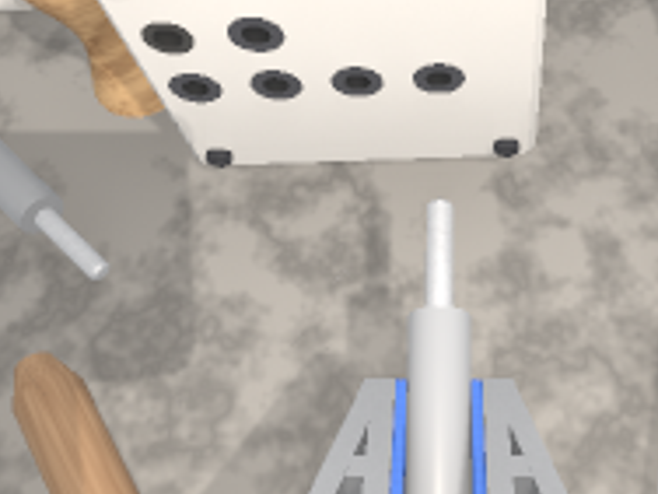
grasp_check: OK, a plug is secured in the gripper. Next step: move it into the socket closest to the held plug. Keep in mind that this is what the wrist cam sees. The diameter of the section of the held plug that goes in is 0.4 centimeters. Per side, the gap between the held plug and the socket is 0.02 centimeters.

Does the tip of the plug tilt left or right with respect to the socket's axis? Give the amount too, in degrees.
1 degree right
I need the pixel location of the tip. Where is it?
(439, 202)
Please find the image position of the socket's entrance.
(438, 78)
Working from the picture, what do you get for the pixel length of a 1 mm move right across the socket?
6.2
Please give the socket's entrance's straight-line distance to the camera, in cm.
14.4 cm
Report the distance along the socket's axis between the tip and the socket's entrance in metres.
0.022 m
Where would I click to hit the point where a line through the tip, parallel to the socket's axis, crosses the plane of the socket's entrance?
(438, 81)
